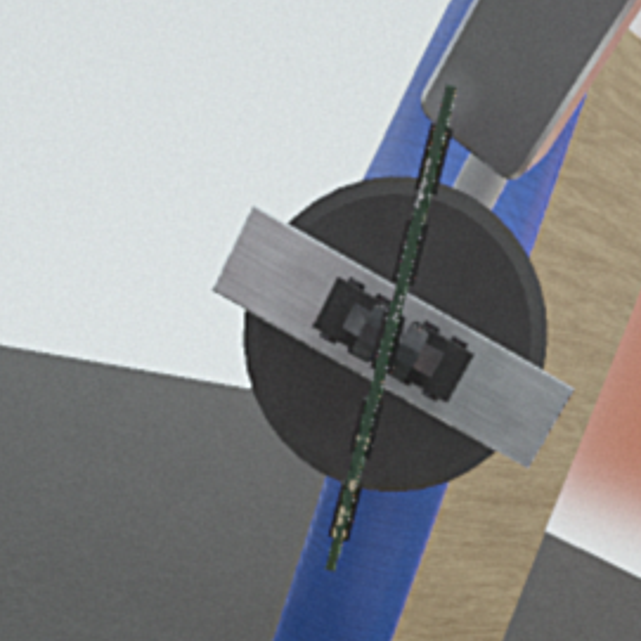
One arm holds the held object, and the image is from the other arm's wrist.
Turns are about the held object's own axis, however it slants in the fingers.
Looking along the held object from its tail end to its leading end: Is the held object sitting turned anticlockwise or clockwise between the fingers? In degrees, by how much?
Clockwise, 14.4°
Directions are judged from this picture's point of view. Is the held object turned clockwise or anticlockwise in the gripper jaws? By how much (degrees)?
Anticlockwise, 14.4°
